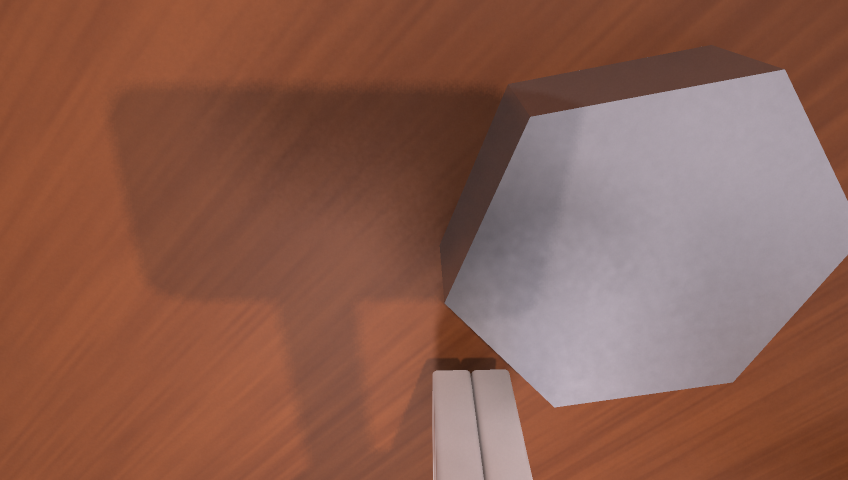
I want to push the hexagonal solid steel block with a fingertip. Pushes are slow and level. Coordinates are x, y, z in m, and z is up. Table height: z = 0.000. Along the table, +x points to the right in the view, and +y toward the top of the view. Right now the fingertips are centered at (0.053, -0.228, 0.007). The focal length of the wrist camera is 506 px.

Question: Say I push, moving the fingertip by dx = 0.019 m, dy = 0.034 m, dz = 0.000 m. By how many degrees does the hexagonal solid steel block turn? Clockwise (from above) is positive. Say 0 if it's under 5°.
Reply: 0
